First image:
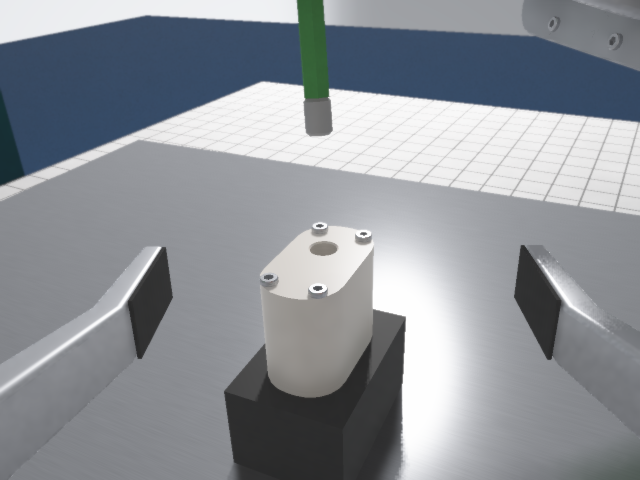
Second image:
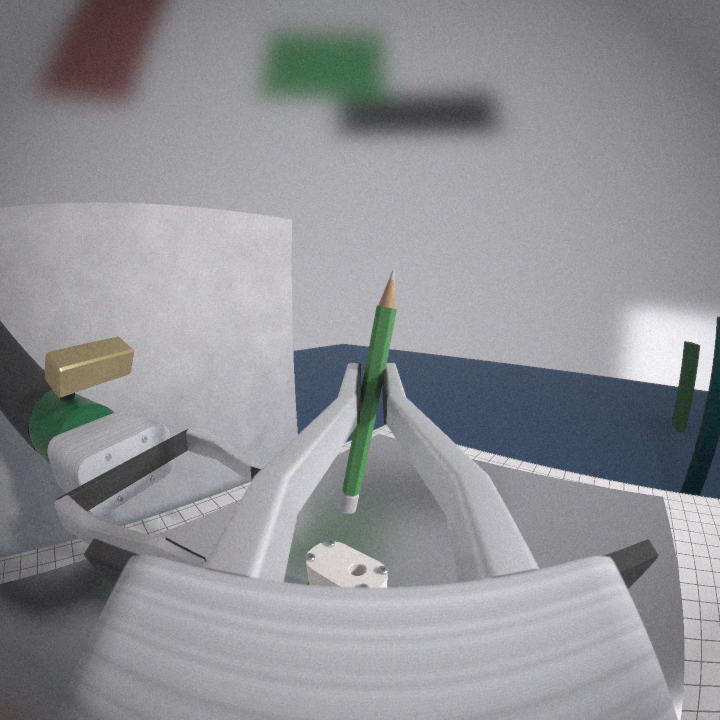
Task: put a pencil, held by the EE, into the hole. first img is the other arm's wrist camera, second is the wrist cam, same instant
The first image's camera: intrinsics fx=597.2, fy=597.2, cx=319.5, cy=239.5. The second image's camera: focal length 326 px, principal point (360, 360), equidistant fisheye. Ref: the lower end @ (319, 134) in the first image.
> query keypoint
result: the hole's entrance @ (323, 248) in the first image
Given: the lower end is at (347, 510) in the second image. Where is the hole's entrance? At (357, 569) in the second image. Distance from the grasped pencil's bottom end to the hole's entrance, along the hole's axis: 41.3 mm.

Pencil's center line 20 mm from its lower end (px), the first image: (314, 65)
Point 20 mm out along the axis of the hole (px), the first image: (321, 193)
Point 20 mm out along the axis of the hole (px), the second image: (357, 543)
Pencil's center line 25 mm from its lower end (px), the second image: (356, 466)
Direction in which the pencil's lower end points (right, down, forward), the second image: [-0.18, 0.97, 0.17]
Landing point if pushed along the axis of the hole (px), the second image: (349, 567)
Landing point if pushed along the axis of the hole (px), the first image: (323, 255)

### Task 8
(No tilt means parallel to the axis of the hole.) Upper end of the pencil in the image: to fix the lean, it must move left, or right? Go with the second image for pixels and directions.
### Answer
left

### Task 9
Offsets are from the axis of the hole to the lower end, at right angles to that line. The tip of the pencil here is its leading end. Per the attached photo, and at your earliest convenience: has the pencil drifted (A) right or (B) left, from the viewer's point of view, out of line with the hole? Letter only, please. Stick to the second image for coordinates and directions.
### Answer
B

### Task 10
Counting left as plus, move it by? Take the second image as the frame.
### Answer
-4.5 mm

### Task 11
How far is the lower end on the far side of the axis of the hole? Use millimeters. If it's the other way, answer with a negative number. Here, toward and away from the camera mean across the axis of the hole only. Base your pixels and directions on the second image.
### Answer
1.3

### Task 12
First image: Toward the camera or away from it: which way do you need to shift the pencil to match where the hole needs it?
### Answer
Away

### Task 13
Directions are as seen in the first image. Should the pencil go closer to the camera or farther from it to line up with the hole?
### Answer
Farther

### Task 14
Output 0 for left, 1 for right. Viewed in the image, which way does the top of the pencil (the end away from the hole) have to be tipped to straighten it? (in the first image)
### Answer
1

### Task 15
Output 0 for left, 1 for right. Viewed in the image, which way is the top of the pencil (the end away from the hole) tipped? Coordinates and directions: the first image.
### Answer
0
